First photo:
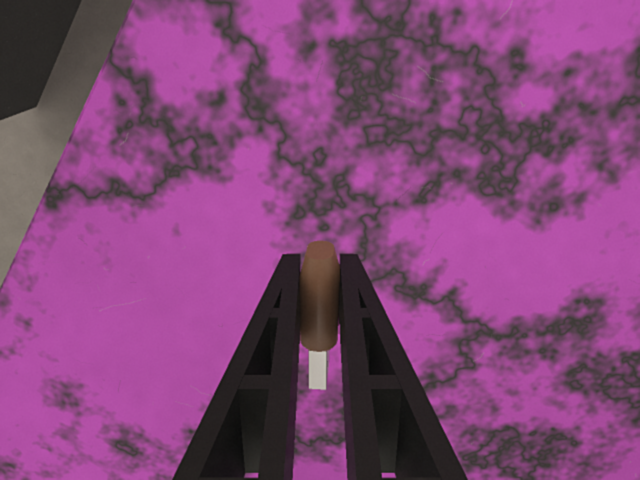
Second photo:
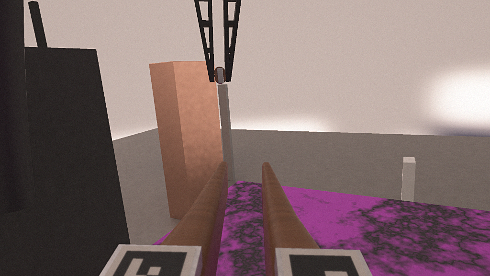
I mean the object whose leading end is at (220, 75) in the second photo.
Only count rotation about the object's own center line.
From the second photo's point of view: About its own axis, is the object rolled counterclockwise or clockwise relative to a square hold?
Counterclockwise
